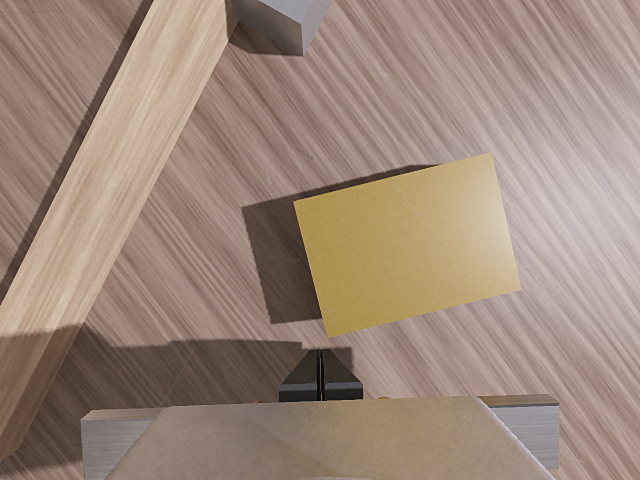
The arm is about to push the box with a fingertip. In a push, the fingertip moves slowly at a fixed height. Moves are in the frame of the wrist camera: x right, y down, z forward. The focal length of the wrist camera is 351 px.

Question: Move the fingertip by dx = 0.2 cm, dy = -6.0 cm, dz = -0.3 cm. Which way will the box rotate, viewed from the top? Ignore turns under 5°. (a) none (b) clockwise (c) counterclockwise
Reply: b
